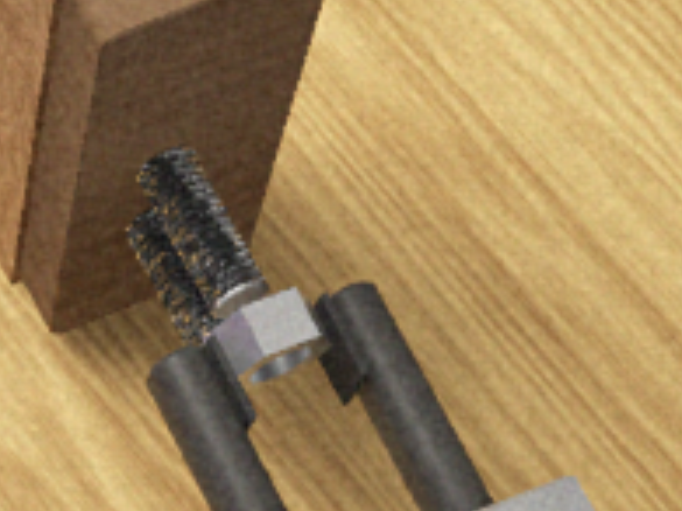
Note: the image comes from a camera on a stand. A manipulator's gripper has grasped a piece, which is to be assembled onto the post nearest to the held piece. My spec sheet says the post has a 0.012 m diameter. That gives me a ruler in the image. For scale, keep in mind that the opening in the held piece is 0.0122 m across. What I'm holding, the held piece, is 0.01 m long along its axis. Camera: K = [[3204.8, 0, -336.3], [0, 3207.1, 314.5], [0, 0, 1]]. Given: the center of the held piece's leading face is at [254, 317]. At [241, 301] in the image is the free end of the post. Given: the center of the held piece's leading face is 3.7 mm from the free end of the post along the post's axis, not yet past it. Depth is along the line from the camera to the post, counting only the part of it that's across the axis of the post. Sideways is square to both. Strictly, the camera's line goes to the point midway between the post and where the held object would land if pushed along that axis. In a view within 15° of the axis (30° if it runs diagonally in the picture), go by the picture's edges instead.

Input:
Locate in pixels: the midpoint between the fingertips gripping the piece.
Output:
[258, 330]
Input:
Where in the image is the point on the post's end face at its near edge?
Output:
[236, 292]
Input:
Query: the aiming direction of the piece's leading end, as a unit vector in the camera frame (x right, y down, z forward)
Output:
[-0.38, -0.86, 0.34]
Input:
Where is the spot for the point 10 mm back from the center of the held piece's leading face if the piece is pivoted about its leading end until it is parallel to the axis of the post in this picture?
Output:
[280, 363]
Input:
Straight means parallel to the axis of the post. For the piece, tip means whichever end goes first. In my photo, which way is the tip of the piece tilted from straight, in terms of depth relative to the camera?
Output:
Toward the camera
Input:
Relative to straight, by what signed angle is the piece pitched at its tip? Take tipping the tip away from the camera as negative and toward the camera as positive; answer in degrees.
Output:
+4°
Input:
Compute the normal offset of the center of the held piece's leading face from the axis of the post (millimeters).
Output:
0.8
